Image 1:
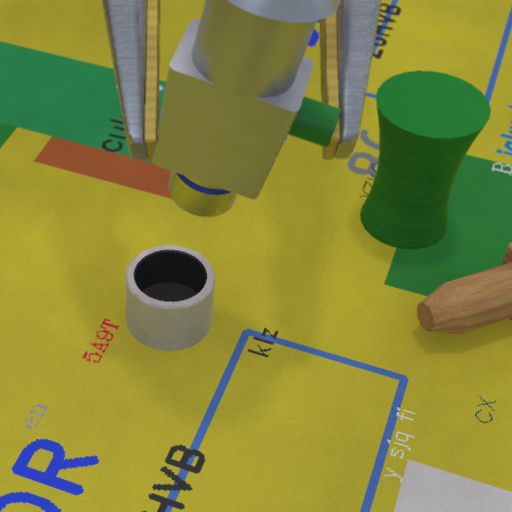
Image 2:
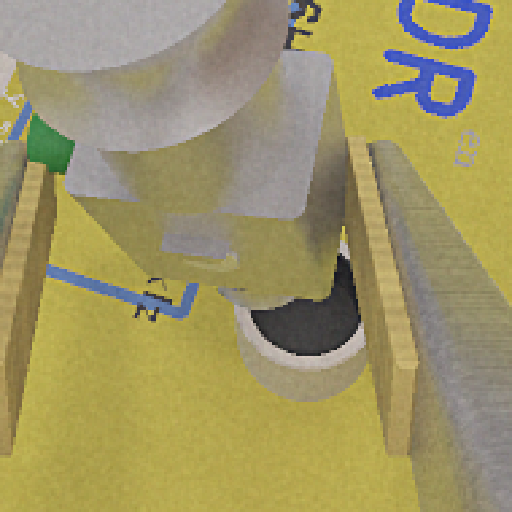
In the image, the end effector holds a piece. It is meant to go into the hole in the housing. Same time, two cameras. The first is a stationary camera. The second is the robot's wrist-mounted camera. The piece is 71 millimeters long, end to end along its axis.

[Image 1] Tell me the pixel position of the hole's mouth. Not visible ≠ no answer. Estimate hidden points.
(170, 275)

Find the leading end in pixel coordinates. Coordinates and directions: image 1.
(200, 194)

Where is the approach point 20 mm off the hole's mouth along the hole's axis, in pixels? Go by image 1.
(172, 215)

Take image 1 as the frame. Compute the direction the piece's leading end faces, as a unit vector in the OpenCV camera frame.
[-0.21, 0.65, 0.73]

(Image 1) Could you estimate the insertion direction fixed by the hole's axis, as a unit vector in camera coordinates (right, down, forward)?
[-0.02, 0.68, 0.73]

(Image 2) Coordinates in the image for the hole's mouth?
(306, 297)

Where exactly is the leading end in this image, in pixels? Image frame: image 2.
(264, 255)

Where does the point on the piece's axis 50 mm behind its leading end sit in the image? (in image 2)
(168, 62)

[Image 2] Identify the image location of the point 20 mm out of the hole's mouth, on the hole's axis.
(309, 244)

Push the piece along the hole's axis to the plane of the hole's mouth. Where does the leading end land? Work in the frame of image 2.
(265, 317)

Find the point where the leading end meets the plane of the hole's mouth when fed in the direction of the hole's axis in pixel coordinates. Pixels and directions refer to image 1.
(196, 267)

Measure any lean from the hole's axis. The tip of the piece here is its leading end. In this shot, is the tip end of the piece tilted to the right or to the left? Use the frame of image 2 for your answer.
It's tilted to the right.

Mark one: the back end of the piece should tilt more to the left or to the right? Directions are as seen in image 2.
right

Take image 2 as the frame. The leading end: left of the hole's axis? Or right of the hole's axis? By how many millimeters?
left, 6.2 mm

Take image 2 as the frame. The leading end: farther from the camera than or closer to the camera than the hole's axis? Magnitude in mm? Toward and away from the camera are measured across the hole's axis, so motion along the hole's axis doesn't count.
closer, 3.5 mm

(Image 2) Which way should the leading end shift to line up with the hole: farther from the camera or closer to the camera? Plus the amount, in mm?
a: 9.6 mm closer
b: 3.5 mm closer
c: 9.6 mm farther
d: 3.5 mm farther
d

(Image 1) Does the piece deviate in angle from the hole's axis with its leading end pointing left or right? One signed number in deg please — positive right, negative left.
-11
